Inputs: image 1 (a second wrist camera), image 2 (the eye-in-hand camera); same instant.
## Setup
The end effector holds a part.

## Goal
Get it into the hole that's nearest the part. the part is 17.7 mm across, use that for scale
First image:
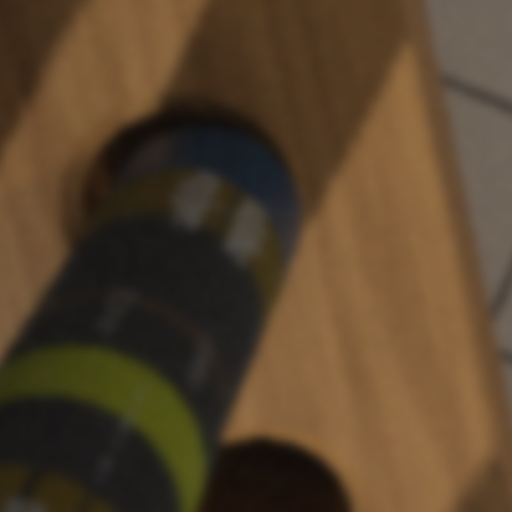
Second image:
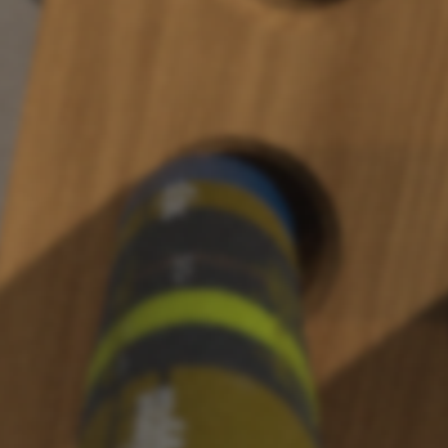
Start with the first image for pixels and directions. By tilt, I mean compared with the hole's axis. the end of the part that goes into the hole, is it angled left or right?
right
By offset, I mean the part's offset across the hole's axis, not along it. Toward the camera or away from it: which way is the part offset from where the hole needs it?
Toward
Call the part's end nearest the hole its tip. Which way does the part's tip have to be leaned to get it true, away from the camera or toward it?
Away
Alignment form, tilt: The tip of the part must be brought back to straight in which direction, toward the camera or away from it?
The tip must be brought back 4° away from the camera.
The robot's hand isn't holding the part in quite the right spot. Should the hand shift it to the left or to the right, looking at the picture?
It should shift it to the left.
